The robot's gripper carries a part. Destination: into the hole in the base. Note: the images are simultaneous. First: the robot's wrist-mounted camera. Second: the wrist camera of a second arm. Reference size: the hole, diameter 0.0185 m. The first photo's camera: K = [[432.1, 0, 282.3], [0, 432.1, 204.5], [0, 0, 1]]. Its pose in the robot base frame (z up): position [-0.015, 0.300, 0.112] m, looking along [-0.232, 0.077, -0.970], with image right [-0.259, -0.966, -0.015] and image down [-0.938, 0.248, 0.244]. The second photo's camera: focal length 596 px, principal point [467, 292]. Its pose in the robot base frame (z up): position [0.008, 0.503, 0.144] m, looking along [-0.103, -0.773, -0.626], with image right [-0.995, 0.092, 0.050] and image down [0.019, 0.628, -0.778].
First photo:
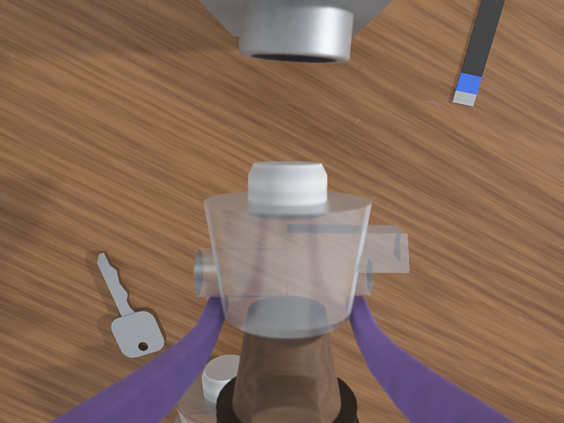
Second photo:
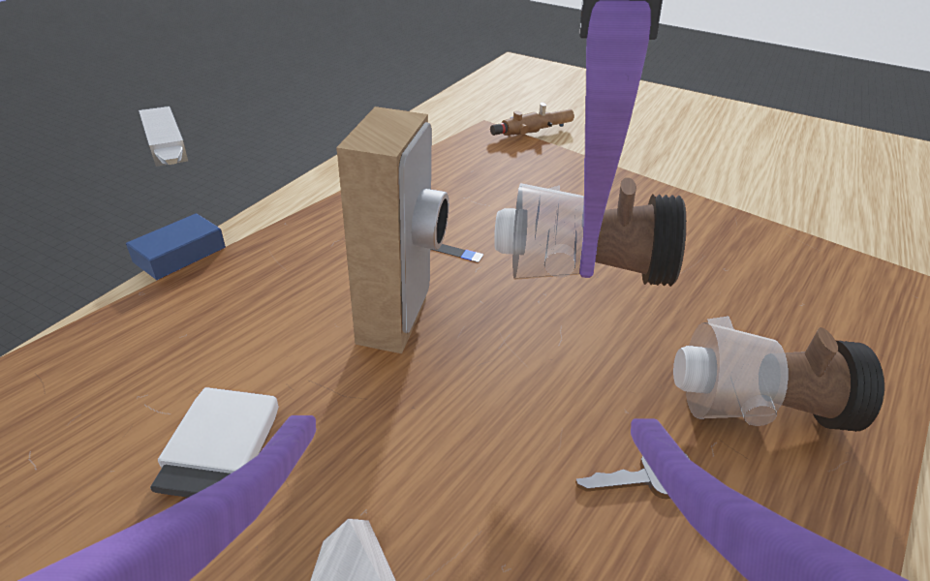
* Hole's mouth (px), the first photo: [293, 58]
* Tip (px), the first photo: [287, 163]
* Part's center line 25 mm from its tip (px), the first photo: [287, 269]
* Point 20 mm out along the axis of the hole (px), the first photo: [288, 151]
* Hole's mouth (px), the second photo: [442, 221]
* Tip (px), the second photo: [497, 230]
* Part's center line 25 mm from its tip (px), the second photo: [560, 234]
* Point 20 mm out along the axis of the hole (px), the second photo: [490, 229]
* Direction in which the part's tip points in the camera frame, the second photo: [-0.98, -0.07, 0.16]
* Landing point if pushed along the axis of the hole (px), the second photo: [442, 221]
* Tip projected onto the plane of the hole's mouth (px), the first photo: [293, 58]

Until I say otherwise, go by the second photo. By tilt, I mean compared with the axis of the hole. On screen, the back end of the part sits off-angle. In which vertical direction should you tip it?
Down

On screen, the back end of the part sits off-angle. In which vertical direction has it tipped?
Up

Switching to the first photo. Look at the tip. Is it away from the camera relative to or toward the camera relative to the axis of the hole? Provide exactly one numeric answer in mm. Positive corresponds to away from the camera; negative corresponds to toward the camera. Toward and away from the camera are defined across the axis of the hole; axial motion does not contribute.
0.2
